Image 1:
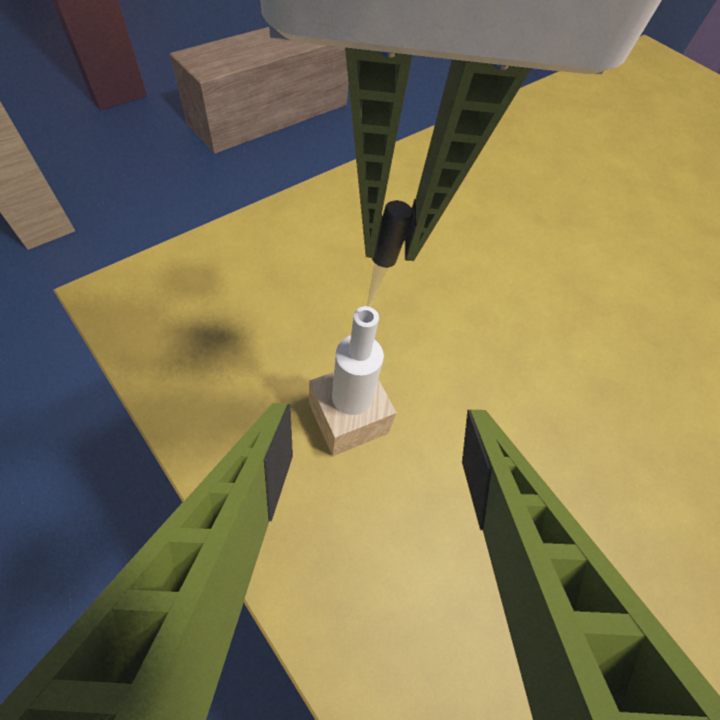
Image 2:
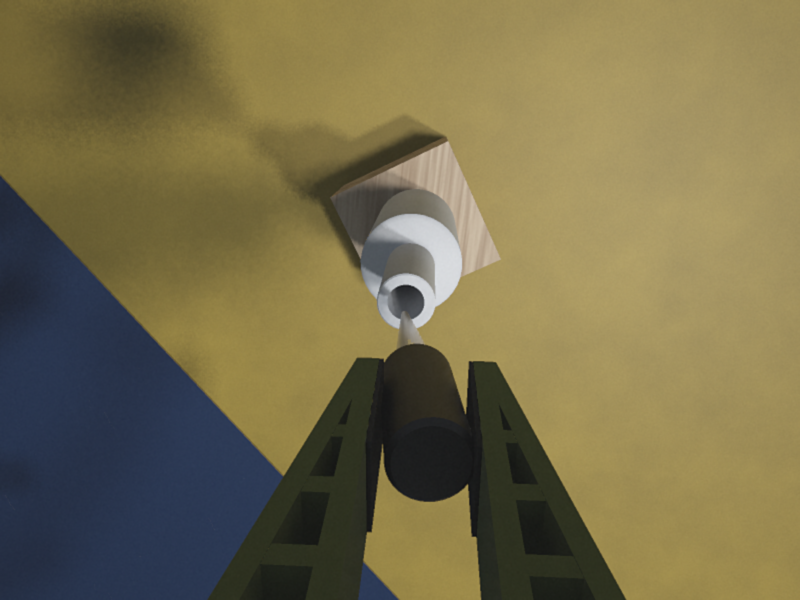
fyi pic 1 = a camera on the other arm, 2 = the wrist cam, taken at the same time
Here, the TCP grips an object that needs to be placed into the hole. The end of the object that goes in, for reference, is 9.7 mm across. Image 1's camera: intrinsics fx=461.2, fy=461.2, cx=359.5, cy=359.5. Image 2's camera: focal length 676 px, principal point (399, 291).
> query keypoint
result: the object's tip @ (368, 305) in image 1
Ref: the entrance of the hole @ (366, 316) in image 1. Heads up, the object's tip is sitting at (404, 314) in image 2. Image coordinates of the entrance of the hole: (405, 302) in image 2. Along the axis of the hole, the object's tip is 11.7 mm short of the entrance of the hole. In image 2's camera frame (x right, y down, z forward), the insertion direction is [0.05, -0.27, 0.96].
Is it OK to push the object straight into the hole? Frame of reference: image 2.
Not yet. Swing the object's back end 5° to the left, pivoting on its tip. Then push it straight in.
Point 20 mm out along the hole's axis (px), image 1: (369, 297)
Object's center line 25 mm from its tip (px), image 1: (376, 279)
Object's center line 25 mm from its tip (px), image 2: (410, 346)
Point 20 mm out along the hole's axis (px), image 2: (402, 324)
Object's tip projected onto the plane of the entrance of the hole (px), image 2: (406, 302)
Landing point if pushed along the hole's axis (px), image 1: (366, 316)
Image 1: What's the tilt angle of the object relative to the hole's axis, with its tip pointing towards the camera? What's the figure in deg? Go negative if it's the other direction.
1
